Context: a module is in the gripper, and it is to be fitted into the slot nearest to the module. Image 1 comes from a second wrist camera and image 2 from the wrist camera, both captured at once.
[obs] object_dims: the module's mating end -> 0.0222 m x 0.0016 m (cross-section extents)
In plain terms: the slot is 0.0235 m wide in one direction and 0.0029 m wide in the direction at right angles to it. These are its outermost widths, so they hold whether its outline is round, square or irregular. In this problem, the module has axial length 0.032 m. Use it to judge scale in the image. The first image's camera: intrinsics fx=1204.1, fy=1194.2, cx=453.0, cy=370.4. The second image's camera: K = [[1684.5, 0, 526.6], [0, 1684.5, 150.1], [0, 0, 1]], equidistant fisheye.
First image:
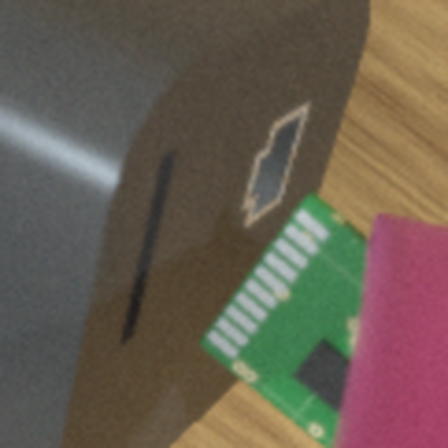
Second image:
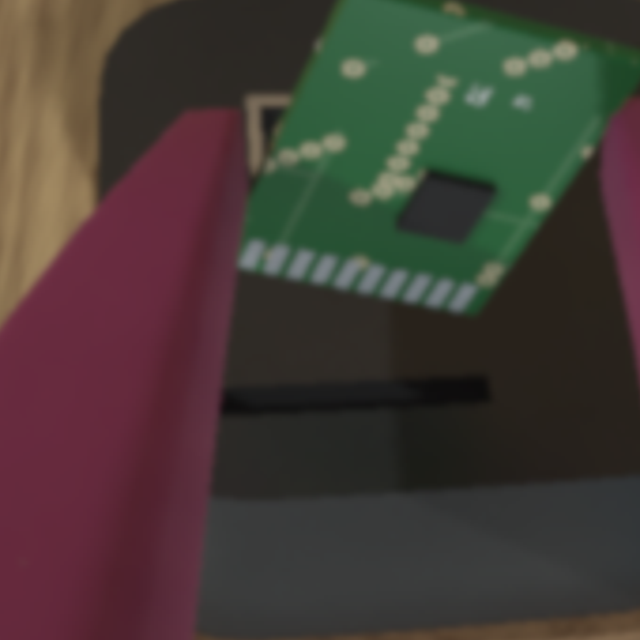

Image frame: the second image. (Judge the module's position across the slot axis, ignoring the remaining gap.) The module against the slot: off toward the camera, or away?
away
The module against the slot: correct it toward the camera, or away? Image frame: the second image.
toward the camera
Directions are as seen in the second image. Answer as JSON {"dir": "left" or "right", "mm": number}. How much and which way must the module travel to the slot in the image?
{"dir": "right", "mm": 1.5}
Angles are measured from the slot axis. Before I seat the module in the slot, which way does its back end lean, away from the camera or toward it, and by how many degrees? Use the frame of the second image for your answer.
Away from the camera, by 4 degrees.
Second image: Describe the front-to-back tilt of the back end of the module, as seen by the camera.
Leaning away from the camera
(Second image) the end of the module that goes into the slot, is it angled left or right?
left
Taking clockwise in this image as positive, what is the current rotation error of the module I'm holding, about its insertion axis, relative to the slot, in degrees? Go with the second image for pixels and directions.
+5°
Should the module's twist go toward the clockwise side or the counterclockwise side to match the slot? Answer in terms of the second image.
counterclockwise
